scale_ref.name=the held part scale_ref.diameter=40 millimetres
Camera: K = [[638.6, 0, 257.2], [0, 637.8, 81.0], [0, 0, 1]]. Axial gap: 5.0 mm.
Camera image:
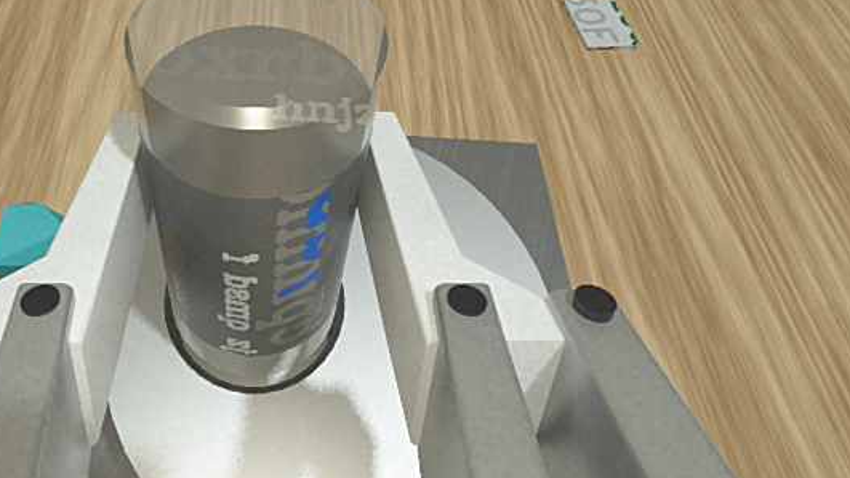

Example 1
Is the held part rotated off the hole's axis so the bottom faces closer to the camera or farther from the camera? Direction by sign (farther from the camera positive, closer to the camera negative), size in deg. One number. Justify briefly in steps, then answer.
Bottom at (254, 296)
50 mm back along its center line: (255, 172)
If it were straight, that would be at (252, 197)
The difference has a component of 25.5 px farther from the camera
At about 4.65 px/mm, that's 25.5 / 4.65 = 5.5 mm
Its top leans asin(5.5 / 50) = 6° that way, so its bottom points closer to the camera
Answer: -6

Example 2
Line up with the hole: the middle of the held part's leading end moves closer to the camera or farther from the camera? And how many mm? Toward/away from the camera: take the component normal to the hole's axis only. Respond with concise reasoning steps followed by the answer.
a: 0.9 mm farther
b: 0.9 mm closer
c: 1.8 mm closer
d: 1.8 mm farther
Bottom at (254, 296), hole at (254, 296)
Gap along the axis ≈ 5.0 mm
Pushed straight in, it lands at (254, 303)
Its miss has a component of 7.2 px closer to the camera
Scale that way ≈ 3.91 px/mm
Offset = 7.2 / 3.91 = 1.8 mm
Answer: d

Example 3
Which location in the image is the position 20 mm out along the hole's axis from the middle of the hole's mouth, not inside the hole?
(254, 264)

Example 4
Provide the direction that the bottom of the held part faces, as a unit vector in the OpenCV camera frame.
[-0.01, 0.71, 0.70]

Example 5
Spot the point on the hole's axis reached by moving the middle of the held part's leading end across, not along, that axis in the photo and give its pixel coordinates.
(254, 288)
